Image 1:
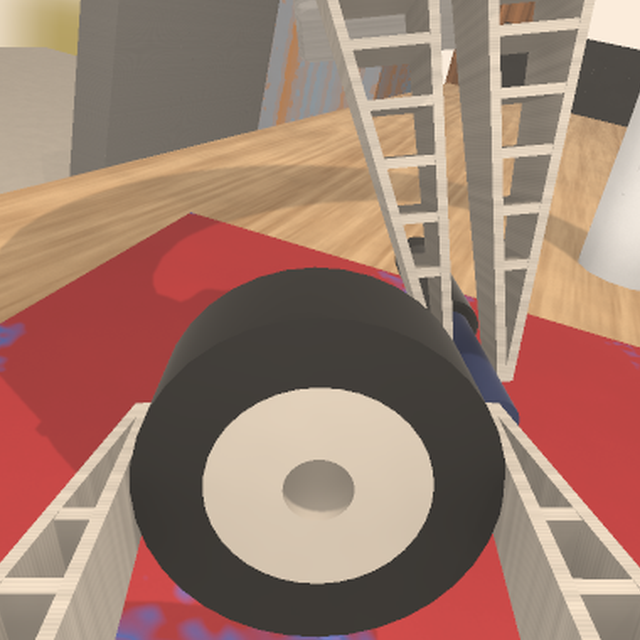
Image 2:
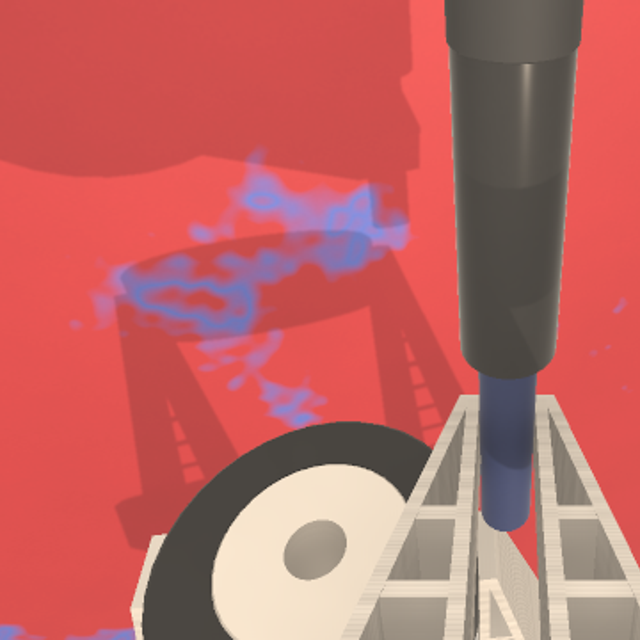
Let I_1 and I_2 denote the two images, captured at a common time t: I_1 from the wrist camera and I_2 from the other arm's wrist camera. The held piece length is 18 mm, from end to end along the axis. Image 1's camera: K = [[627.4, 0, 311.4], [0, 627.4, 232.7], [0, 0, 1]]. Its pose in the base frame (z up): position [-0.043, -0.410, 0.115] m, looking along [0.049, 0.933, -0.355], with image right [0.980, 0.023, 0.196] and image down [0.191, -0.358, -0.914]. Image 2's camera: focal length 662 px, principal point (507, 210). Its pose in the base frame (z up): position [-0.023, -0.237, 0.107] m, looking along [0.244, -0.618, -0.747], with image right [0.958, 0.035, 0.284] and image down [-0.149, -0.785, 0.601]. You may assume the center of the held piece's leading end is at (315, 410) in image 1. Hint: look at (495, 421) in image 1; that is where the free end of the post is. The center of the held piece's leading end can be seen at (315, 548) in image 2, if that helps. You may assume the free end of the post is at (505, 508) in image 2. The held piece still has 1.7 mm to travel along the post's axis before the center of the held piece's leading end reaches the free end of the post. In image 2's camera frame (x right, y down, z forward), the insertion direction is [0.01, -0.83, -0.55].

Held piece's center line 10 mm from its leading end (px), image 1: (317, 452)
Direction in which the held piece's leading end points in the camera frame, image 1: [-0.02, -0.28, 0.96]
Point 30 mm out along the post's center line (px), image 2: (503, 610)
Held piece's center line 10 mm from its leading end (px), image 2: (326, 585)
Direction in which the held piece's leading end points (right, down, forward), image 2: [-0.01, -0.83, -0.55]
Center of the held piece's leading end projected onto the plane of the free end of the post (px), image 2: (313, 542)
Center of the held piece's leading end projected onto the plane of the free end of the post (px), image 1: (315, 404)

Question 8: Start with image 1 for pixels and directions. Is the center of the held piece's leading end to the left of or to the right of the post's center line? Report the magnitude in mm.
25.6 mm left

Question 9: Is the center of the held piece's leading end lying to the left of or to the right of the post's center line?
Left
